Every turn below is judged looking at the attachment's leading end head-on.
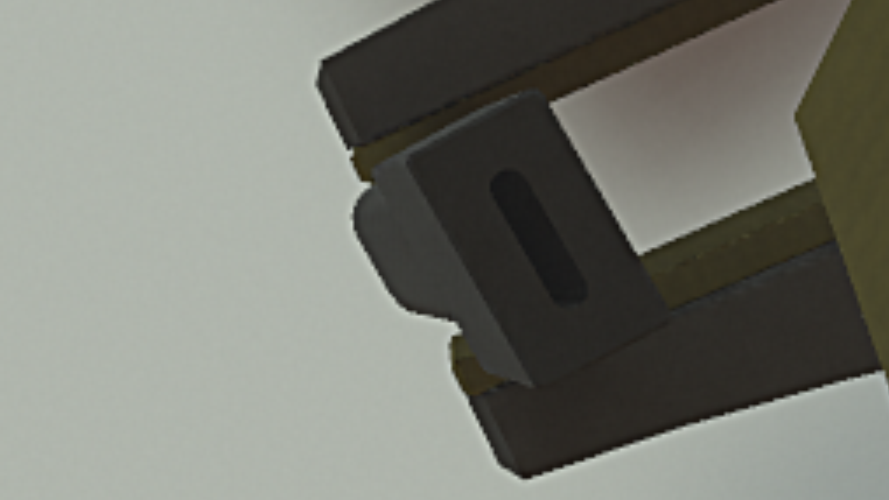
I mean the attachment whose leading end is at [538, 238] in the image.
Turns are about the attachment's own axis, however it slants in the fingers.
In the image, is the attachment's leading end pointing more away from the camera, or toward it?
toward
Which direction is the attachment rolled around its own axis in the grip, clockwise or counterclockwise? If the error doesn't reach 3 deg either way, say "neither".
counterclockwise
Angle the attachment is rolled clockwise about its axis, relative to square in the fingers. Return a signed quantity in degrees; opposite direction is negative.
-4
